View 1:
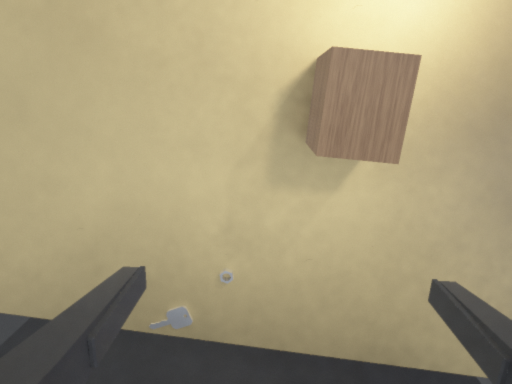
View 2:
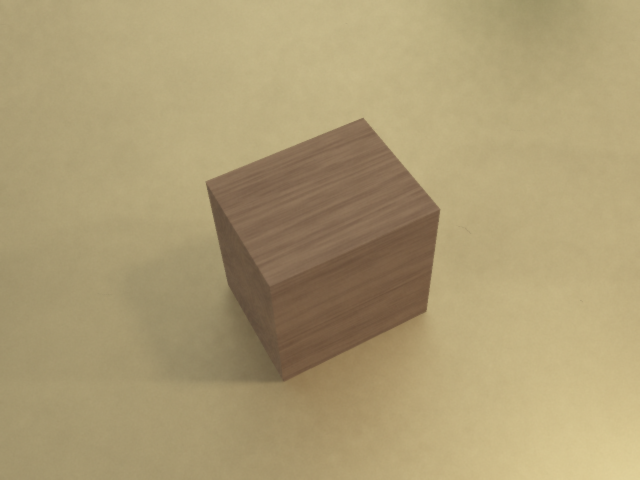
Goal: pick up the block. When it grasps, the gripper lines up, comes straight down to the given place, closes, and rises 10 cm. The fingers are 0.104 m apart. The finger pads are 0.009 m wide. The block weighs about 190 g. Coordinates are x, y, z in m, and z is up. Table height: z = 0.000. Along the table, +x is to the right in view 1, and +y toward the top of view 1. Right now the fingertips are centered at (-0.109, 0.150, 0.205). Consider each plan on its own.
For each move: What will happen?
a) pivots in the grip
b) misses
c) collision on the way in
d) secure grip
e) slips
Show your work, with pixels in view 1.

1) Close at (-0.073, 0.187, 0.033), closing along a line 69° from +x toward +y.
Open fingertips: (295, 190) and (346, 70)
Their height above the table: 0.033 m
Way in: a finger hits the block at (355, 61).
Answer: c

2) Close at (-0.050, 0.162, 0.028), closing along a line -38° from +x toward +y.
Open fingertips: (297, 124) and (388, 198)
Their height above the table: 0.028 m
Way in: clear.
The fingers overlap it by 0.045 m from their tips.
They meet a corner or a slope.
That's too steep for friction to hold.
Answer: e

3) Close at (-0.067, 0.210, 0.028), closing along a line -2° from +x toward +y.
Open fingertips: (264, 102) and (392, 106)
Their height above the table: 0.028 m
Way in: clear.
The fingers overlap it by 0.045 m from their tips.
Width at the pads: 0.058 m
Once gripped, the pads press on it head-on.
Weight: about 190 g
Center of mass: (353, 106), 0.001 m horizontally from the middle of where it's gripped
The pads can hold that.
Answer: d

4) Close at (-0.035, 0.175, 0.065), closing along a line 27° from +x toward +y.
Open fingertips: (312, 185) and (445, 121)
Their height above the table: 0.065 m
Way in: clear.
The fingers overlap it by 0.008 m from their tips.
They meet a corner or a slope.
That's too steep for friction to hold.
Answer: e

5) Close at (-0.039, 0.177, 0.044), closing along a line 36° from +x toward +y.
Open fingertips: (309, 183) and (423, 108)
Their height above the table: 0.044 m
Way in: clear.
The fingers overlap it by 0.029 m from their tips.
They meet a corner or a slope.
That's too steep for friction to hold.
Answer: e

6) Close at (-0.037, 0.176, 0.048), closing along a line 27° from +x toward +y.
Open fingertips: (307, 179) and (432, 119)
Their height above the table: 0.048 m
Way in: clear.
The fingers overlap it by 0.024 m from their tips.
They meet a corner or a slope.
That's too steep for friction to hold.
Answer: e
